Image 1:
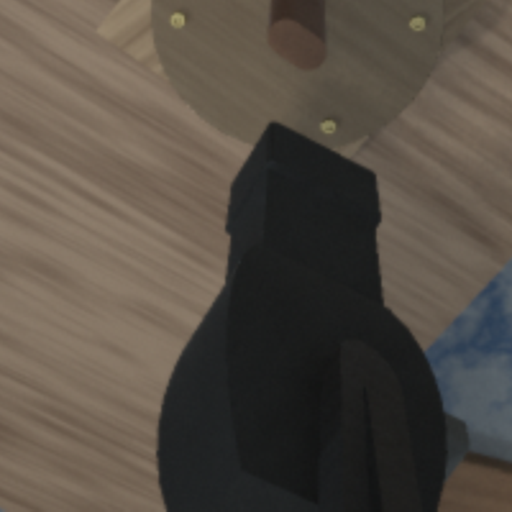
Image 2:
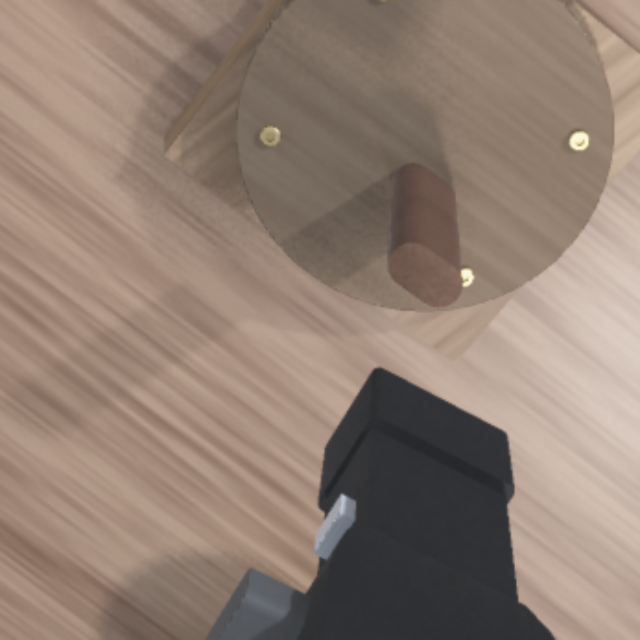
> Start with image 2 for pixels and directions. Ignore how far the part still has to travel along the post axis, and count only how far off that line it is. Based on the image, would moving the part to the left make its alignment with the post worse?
Yes
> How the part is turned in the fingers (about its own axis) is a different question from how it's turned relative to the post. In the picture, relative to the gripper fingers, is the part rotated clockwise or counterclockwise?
It's rotated counterclockwise.
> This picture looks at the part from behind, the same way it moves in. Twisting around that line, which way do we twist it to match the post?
Clockwise.
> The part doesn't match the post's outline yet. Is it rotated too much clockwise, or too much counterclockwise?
It's rotated too much counterclockwise.
